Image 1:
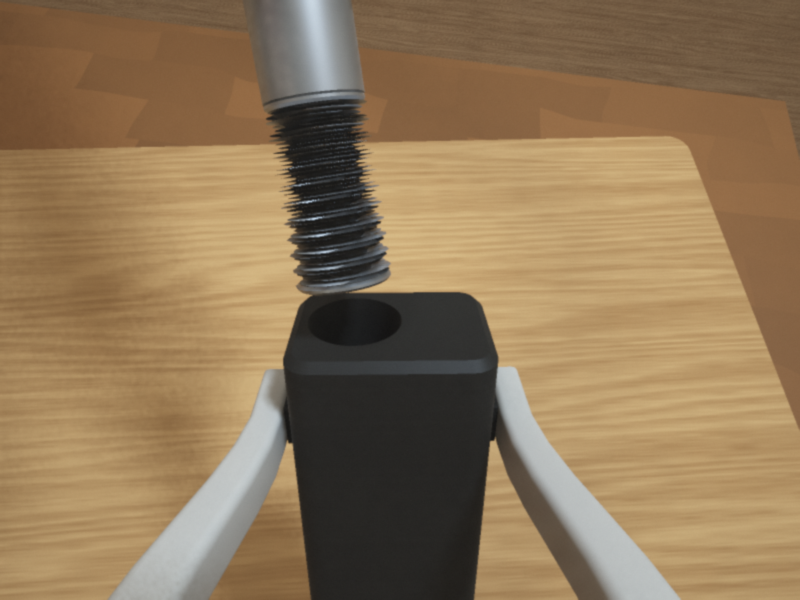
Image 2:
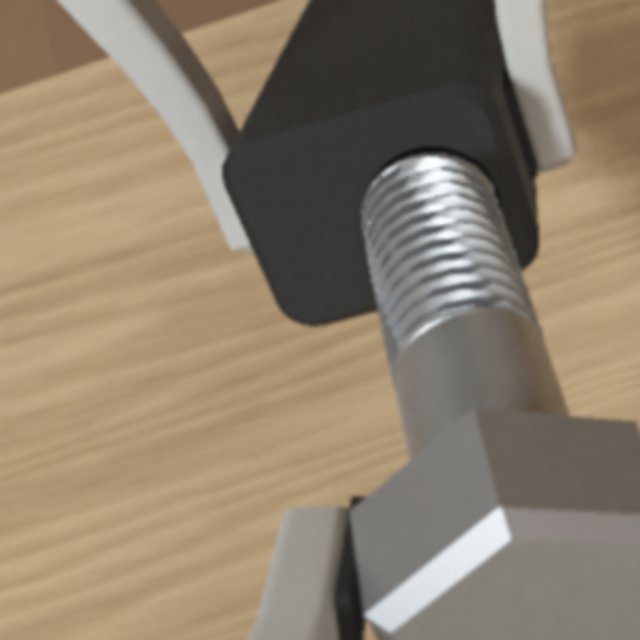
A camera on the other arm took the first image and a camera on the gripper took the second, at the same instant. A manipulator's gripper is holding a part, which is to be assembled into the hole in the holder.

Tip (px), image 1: (345, 283)
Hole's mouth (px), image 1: (354, 320)
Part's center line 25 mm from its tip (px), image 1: (324, 158)
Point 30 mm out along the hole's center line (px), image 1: (349, 189)
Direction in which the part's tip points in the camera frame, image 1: [0.14, 0.96, 0.24]
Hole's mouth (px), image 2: (434, 209)
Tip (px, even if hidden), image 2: (427, 208)
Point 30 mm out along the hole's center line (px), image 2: (423, 300)
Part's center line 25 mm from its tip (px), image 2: (457, 317)
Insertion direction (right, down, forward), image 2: [-0.05, -0.49, 0.87]
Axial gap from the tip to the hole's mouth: 12 mm
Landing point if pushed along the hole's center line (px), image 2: (432, 177)
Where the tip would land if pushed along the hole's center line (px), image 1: (347, 332)

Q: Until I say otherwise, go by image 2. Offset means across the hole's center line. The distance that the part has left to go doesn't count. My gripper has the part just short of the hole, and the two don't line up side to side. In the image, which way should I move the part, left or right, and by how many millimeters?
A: Right, 1 mm

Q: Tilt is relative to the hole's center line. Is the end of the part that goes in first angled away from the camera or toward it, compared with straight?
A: toward

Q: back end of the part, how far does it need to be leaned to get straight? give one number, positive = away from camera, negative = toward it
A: -9°

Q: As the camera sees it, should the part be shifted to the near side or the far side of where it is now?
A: the far side

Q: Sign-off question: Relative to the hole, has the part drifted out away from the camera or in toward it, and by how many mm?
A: In toward the camera, 5 mm

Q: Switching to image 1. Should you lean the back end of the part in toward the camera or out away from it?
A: toward

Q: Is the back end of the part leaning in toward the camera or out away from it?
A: away
